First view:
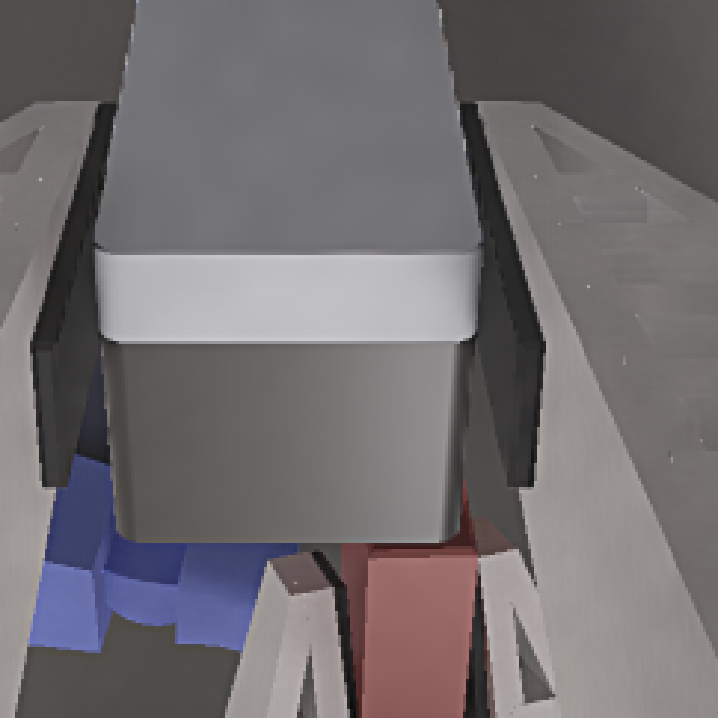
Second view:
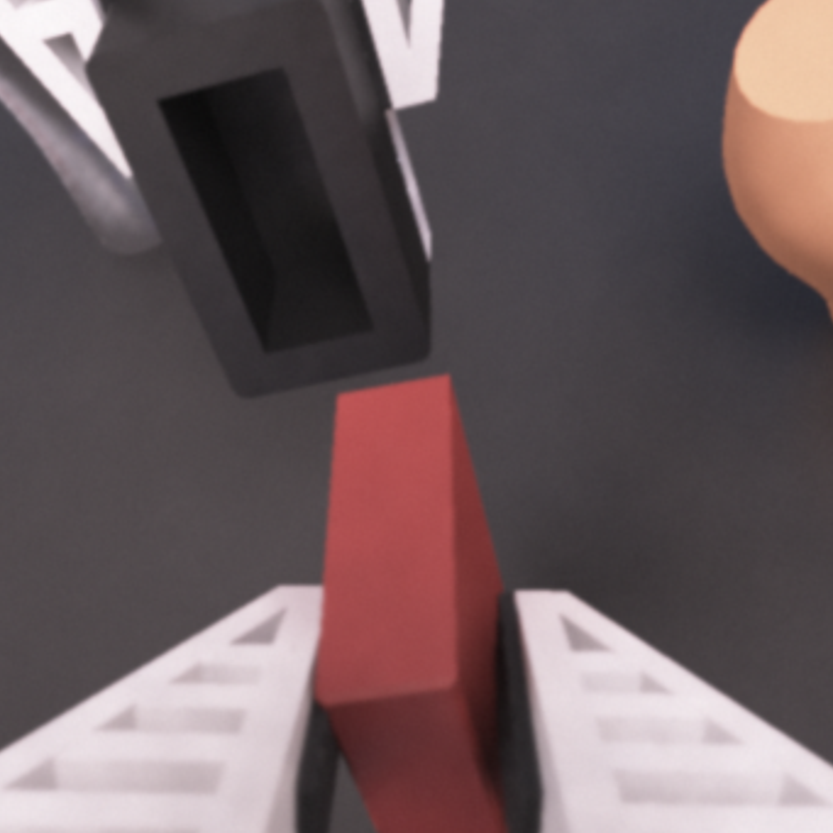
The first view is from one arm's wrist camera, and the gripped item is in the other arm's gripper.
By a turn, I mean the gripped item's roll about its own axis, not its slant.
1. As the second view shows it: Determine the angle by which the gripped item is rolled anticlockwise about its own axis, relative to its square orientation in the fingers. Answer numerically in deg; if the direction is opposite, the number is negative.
13
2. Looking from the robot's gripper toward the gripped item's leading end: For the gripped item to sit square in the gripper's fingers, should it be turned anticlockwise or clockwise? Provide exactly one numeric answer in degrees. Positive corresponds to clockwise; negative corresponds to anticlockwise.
13
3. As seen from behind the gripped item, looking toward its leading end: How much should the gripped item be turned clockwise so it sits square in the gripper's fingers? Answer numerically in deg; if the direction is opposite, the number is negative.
13
